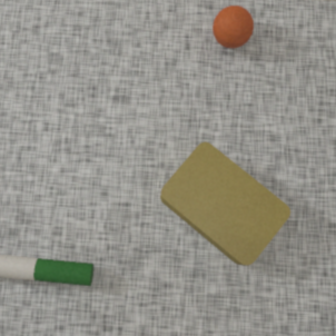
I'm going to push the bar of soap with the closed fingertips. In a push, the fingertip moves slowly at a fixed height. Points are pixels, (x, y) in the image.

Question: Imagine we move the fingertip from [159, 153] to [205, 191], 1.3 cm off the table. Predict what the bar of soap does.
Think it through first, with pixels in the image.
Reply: In the image, it goes mostly right.
The center of mass is at [222, 204].
The push's line passes through the center of mass.
Pushing right, through the center of mass, slides it with almost no turn.
Answer: It slides along with almost no turn.
